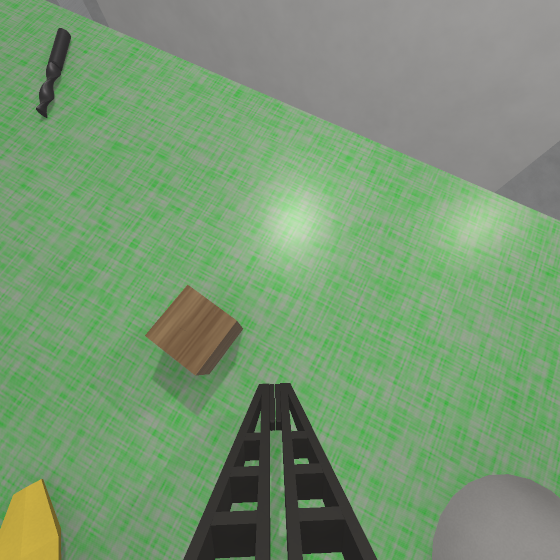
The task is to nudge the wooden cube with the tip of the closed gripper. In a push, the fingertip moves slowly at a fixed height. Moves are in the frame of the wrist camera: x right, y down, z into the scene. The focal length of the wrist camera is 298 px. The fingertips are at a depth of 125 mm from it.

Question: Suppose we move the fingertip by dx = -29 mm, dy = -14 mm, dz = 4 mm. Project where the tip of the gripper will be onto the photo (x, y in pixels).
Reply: (208, 353)

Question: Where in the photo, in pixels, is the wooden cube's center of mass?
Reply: (199, 331)

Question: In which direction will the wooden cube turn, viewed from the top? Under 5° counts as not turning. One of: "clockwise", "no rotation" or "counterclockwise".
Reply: clockwise
